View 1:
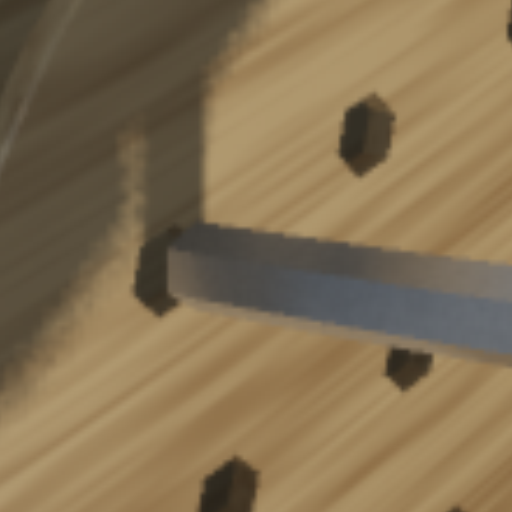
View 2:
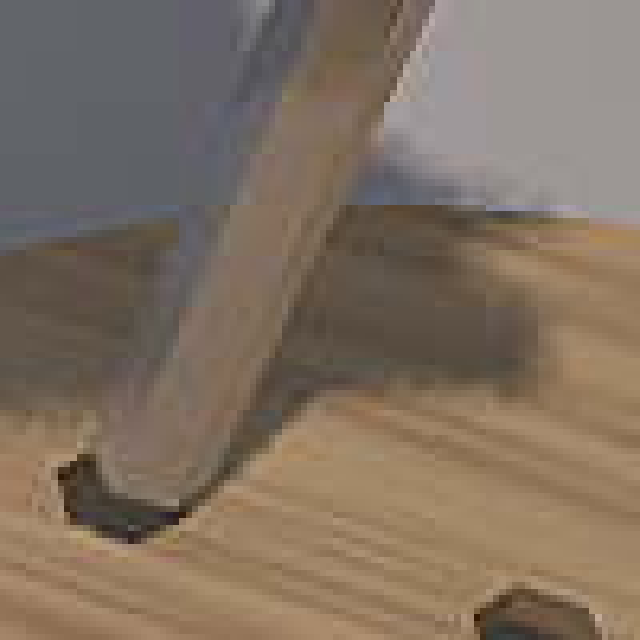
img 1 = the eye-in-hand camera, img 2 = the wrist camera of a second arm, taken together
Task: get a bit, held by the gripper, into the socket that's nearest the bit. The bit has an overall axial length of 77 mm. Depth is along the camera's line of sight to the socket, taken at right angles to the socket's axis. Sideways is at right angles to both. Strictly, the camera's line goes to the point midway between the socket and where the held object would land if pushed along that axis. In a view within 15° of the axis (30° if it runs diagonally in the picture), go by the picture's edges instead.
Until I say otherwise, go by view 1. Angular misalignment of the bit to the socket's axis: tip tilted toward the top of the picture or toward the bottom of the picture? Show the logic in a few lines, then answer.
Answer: Tip at [191, 265]
20 mm back along its center line: [393, 298]
If it were straight, that would be at [384, 328]
The difference has a component of 31.4 px toward the top of the picture
At about 14.13 px/mm, that's 31.4 / 14.13 = 2.2 mm
Its tail end leans asin(2.2 / 20) = 6° that way, so its tip points toward the bottom of the picture
Answer: down
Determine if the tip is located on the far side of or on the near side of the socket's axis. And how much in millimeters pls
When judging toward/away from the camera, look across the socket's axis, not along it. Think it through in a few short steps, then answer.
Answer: View 1: tip at [191, 265], socket at [167, 271]
View 2: tip at [146, 468], socket at [120, 493]
Let g be the gap along the axis, d the offset away from view 1's camera, and s the offset downward in view 1
s ≈ -1.1 mm
In view 1 it looks 1.6 mm out along the axis: 0.71 g + 0.71 d = 1.6
In view 2 it looks 1.7 mm out along the axis: 0.68 g - 0.55 d - 0.49 s = 1.7
Solving: g = 2.0 mm, d = 0.3 mm
Answer: 0.3 mm to the far side
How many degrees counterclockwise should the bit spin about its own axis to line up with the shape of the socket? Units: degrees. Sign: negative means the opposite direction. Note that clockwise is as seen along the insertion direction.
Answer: -8
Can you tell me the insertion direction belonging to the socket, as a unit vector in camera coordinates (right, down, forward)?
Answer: [-0.66, -0.05, 0.75]
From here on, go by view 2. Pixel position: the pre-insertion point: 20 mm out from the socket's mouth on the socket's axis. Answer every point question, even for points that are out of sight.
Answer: [199, 232]
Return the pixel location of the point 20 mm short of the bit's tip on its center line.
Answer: [268, 193]
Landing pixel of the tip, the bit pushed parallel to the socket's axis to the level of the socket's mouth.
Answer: [139, 492]
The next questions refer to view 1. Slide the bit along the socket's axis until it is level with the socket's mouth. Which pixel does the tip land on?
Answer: [174, 259]
